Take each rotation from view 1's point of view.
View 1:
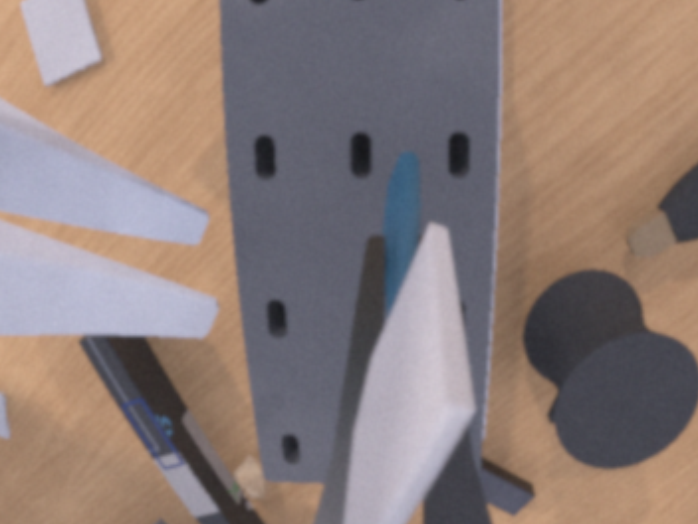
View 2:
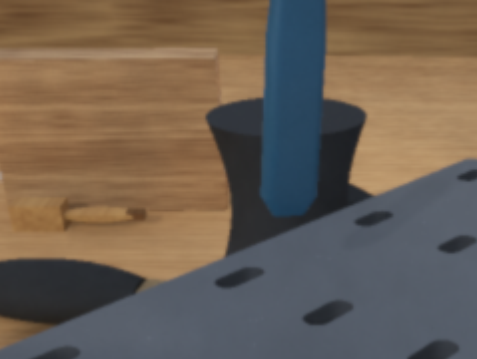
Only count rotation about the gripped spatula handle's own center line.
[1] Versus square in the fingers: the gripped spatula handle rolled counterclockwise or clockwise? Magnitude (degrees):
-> clockwise, 21°
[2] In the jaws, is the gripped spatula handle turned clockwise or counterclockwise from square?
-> clockwise
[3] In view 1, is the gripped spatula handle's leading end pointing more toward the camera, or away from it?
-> away
